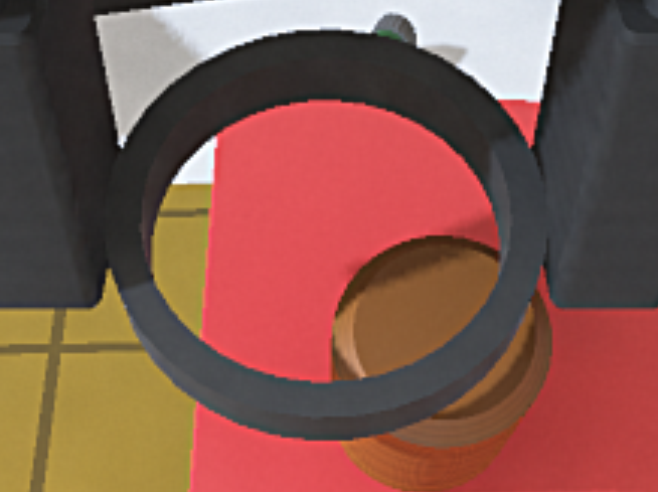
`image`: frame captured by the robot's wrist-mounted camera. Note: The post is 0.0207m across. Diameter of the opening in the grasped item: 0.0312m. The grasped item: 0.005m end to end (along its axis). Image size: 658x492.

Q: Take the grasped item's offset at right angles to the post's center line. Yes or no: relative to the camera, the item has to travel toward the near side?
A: Yes
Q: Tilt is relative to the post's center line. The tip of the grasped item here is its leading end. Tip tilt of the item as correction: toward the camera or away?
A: As correction, the tip should be tilted 7° away from the camera.
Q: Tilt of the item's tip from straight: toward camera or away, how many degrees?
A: Toward, 7°
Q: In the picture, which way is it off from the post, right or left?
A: left
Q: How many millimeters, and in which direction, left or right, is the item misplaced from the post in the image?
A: 11.7 mm, left
